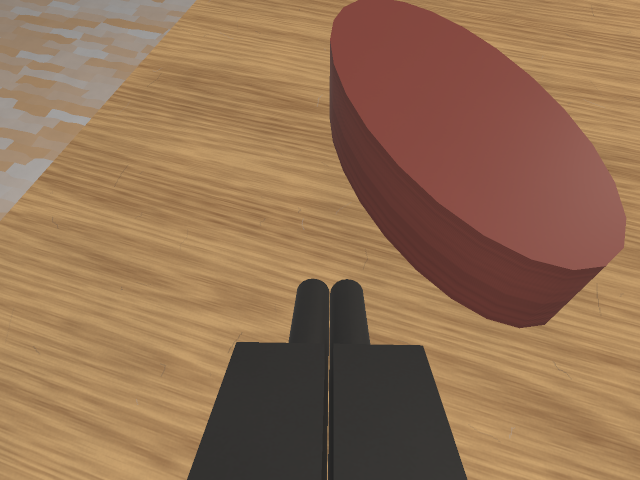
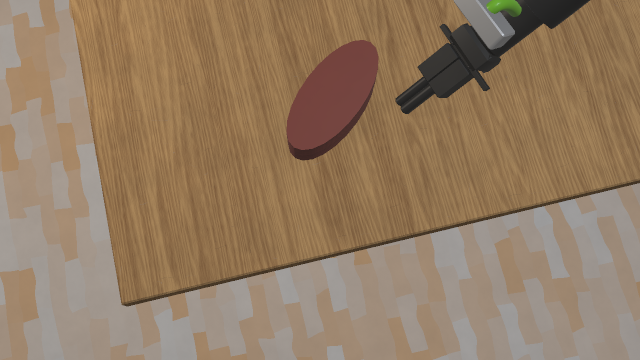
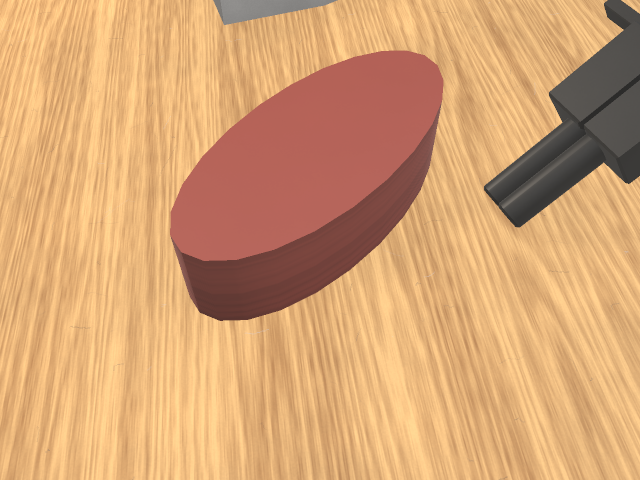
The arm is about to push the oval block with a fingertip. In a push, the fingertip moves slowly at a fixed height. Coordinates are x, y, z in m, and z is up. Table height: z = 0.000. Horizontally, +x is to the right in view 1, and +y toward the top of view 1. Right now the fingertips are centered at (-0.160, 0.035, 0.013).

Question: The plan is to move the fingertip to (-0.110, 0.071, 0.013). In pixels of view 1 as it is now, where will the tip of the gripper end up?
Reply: (451, 219)

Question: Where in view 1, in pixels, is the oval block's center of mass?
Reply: (440, 142)

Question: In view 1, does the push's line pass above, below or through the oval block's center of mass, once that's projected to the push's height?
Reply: Below it

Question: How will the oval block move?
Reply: It slides, and turns counterclockwise by about 15° (seen from above).

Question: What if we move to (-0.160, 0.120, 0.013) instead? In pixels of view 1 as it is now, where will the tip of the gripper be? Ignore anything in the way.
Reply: (327, 135)
